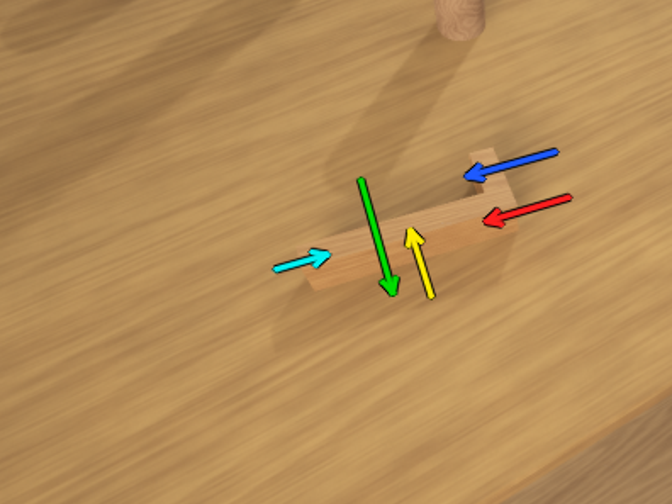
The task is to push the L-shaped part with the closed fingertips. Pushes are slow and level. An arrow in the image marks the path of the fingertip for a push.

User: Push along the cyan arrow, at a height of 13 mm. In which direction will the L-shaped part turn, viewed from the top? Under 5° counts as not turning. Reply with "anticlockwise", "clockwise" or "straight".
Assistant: straight
